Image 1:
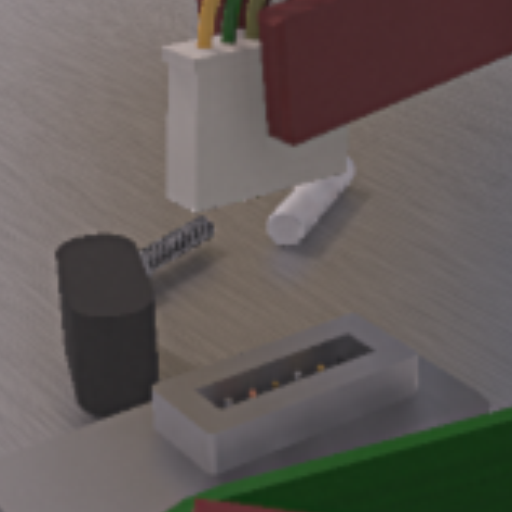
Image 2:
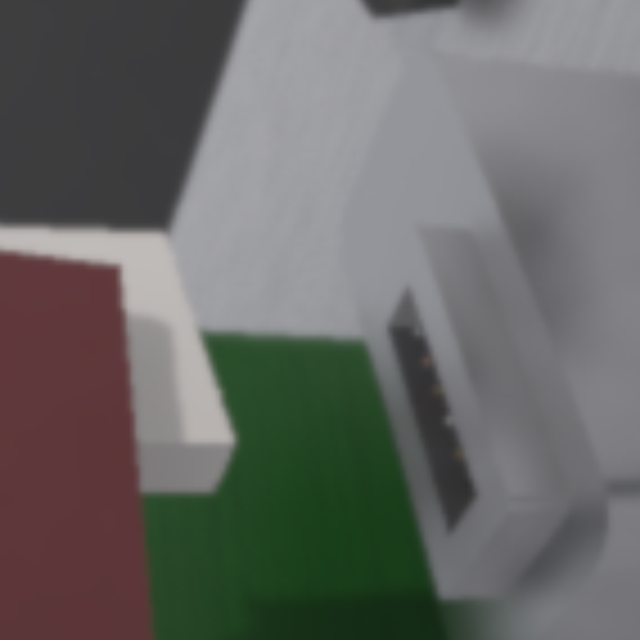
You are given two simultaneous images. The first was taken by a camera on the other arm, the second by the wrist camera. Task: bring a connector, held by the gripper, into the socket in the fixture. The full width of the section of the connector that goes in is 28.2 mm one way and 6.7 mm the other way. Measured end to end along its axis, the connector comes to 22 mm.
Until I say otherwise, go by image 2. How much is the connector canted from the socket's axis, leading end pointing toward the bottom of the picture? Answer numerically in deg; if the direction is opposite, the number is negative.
-3.0
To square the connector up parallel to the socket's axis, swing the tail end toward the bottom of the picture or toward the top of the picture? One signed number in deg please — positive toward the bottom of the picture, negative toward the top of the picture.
-3.0
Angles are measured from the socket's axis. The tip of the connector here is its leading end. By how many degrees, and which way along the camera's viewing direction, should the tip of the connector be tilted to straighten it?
2.9° toward the camera
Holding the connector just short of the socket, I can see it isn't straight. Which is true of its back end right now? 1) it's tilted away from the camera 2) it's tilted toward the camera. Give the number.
2
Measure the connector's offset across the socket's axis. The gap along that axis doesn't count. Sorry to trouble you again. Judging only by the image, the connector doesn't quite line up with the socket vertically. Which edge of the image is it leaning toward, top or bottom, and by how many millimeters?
Top, 4.0 mm
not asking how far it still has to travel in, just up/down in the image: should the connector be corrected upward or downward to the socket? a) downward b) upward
a
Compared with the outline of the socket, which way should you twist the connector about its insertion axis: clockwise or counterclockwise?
Twist it clockwise.
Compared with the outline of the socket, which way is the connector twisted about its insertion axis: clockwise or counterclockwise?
It's twisted counterclockwise.
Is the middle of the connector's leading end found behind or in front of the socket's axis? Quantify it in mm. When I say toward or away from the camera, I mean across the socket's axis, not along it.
In front, 5.0 mm
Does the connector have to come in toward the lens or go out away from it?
out
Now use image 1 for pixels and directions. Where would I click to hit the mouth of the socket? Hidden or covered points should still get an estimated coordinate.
[286, 370]
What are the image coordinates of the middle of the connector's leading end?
[258, 186]
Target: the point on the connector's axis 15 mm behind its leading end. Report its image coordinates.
[262, 87]
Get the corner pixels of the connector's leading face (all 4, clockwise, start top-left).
[167, 199], [316, 161], [346, 174], [195, 214]
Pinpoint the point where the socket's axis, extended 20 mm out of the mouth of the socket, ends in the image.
[284, 249]
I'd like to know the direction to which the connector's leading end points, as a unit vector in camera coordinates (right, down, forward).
[-0.02, 0.91, 0.41]
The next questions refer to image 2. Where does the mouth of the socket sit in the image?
[429, 405]
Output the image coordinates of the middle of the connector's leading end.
[190, 355]
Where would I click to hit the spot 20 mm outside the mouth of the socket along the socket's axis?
[247, 399]
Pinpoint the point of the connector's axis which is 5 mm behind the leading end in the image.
[140, 355]
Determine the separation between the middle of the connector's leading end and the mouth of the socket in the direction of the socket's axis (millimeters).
27.7 mm
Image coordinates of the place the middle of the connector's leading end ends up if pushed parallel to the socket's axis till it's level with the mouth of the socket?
[452, 366]
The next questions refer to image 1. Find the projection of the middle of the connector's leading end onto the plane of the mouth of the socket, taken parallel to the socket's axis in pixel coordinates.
[263, 352]
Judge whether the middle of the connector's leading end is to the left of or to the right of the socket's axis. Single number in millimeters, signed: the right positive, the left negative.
-3.5
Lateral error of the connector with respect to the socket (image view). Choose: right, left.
Left
